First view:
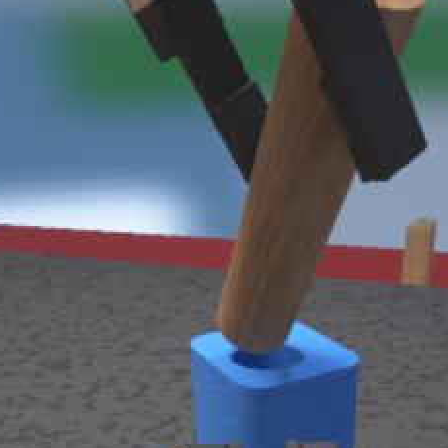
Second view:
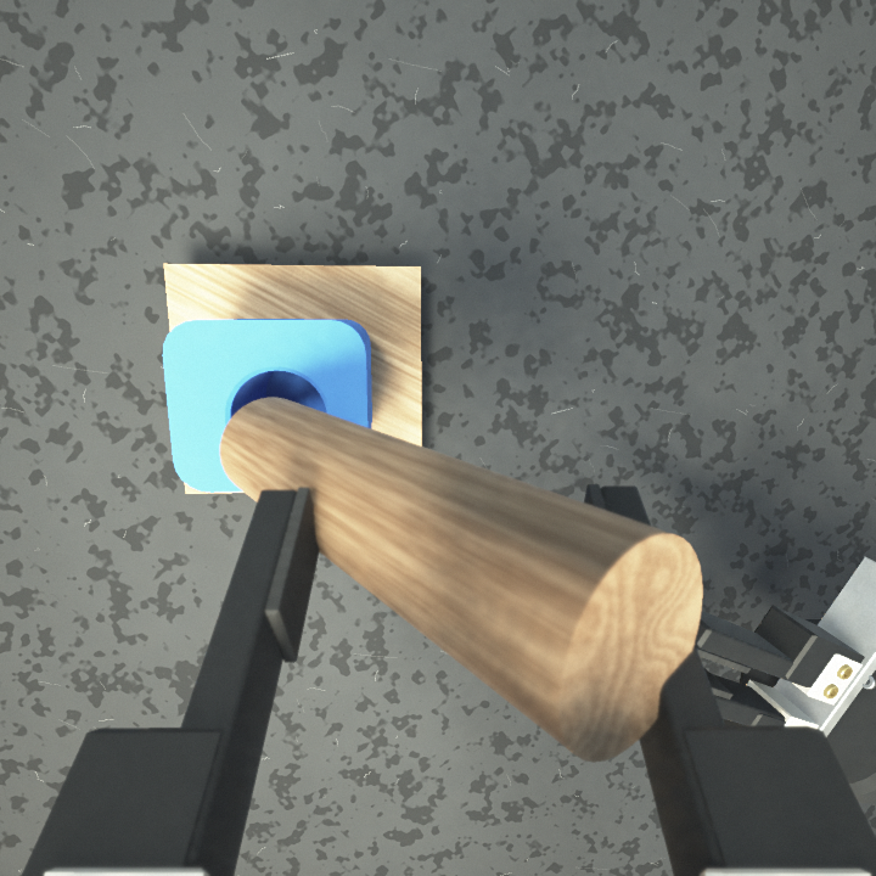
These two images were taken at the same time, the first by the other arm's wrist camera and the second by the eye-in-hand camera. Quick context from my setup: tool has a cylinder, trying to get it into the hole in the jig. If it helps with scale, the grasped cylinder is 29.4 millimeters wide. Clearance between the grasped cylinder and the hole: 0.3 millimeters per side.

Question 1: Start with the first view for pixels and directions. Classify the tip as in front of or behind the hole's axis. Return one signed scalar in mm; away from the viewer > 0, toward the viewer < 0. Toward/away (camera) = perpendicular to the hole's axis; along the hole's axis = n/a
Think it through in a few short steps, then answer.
The first view: tip at [253, 323], hole at [267, 353]
The second view: tip at [271, 447], hole at [278, 418]
Let g be the gap along the axis, d the offset away from the first view's camera, and s the offset to the right in the first view
s ≈ -5.2 mm
In the first view it looks 11.7 mm out along the axis: 0.92 g + 0.38 d = 11.7
In the second view it looks 4.3 mm across the axis (down is positive): -0.95 d - 0.31 s = 4.3
Solving: g = 13.9 mm, d = -2.8 mm
Answer: -2.8

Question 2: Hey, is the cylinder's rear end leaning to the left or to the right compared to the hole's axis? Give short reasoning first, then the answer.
Tip at [253, 323]
50 mm back along its center line: [286, 223]
If it were straight, that would be at [251, 190]
The difference has a component of 33.8 px to the right
At about 2.93 px/mm, that's 33.8 / 2.93 = 11.5 mm
Its rear end leans asin(11.5 / 50) = 13° that way, so its tip points to the left
Answer: Right

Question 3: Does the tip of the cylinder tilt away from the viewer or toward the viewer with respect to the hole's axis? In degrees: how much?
29° away
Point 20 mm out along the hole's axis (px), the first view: [266, 306]
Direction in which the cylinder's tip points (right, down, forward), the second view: [-0.60, -0.19, 0.78]
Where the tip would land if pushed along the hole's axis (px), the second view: [279, 437]
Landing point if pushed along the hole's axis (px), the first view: [254, 356]
